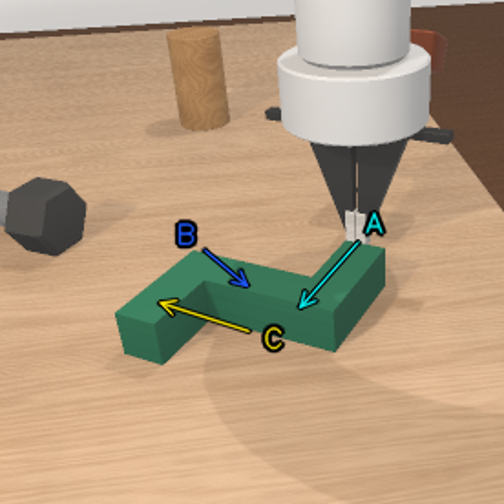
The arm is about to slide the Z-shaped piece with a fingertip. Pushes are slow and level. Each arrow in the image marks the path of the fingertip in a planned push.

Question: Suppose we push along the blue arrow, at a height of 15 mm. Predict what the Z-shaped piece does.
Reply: It slides, and turns counterclockwise by about 10° (seen from above).
